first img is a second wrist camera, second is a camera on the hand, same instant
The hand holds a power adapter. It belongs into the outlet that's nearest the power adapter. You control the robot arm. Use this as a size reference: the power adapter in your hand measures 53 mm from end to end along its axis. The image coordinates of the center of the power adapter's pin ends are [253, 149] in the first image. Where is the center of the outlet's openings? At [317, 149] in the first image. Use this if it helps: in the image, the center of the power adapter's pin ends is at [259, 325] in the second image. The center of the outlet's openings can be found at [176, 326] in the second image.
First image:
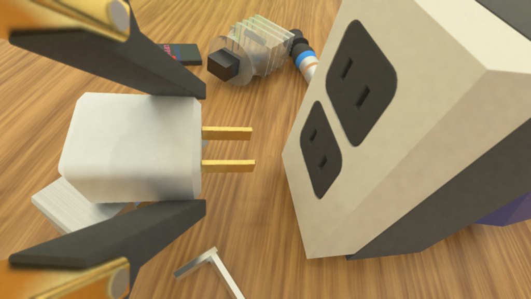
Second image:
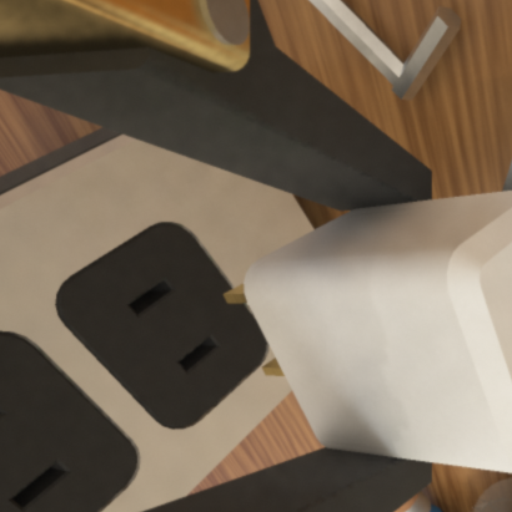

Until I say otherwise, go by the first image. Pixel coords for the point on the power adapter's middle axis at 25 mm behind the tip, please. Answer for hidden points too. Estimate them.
[177, 149]
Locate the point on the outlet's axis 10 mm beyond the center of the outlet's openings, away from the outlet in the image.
[291, 149]
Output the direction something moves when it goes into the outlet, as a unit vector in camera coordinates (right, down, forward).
[0.97, 0.00, 0.26]
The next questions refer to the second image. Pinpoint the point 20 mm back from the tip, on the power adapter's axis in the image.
[351, 326]
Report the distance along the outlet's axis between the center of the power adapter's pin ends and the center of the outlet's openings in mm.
24.0 mm
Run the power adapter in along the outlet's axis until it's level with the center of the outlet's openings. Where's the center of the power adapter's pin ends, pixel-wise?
[177, 325]
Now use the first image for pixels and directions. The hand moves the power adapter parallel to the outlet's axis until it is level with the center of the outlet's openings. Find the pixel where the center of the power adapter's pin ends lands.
[317, 149]
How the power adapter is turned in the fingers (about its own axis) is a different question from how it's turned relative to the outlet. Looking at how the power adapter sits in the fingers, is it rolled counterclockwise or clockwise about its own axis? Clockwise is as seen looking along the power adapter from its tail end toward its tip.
counterclockwise
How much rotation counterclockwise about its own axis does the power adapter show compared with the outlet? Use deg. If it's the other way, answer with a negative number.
-9
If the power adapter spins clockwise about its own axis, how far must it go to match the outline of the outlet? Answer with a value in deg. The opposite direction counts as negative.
-9
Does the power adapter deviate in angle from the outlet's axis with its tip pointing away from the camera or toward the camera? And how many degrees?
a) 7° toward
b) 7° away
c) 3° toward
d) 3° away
c
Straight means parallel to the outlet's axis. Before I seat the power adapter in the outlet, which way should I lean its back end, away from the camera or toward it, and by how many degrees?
Toward the camera, by 3 degrees.
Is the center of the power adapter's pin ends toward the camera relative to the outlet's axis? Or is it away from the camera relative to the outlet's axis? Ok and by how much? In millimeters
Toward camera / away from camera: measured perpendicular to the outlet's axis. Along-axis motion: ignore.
0.1 mm away
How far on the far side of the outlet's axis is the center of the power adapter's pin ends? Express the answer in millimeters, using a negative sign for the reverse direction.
0.1
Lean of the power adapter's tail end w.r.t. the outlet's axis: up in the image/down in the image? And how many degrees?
0°
